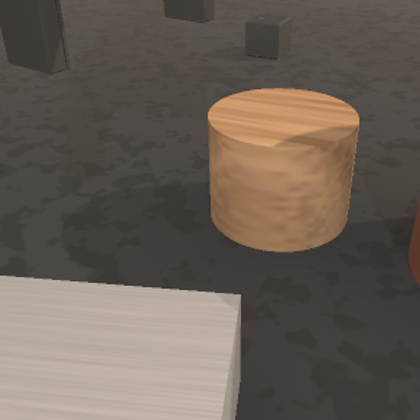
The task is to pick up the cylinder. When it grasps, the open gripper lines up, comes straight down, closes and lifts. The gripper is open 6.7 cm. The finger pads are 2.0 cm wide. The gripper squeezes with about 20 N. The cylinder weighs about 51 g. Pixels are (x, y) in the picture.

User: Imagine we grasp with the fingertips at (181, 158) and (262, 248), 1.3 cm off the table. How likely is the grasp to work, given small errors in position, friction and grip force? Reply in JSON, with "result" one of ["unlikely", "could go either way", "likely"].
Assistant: {"result": "could go either way"}
